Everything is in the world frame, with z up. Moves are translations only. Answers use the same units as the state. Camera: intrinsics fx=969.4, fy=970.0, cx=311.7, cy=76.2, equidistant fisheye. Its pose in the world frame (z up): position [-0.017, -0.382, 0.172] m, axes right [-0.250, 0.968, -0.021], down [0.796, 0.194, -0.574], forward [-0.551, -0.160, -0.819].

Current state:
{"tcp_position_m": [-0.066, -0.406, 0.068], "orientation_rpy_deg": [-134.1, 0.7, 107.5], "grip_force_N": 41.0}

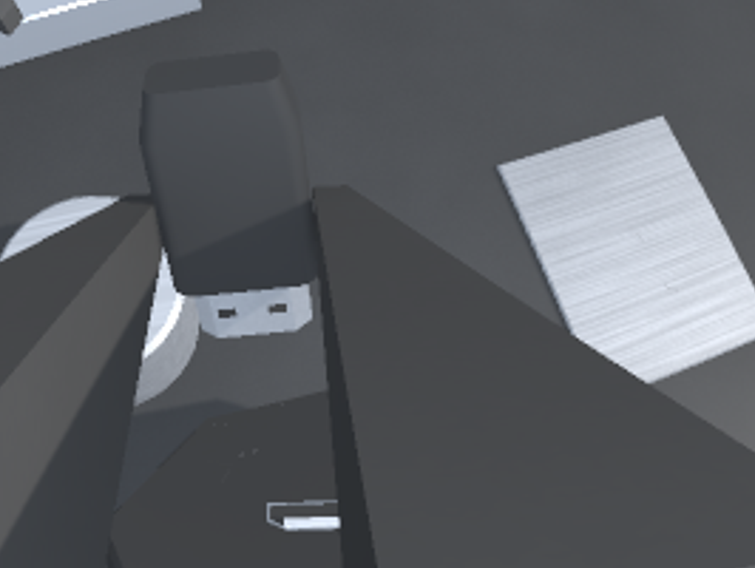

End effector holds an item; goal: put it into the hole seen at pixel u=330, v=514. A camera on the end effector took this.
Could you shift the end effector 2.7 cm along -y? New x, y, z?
[-0.066, -0.433, 0.068]
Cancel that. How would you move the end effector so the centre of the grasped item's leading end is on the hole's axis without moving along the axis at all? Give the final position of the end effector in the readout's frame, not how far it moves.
[-0.058, -0.395, 0.079]
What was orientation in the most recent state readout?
[-134.1, 0.7, 107.5]
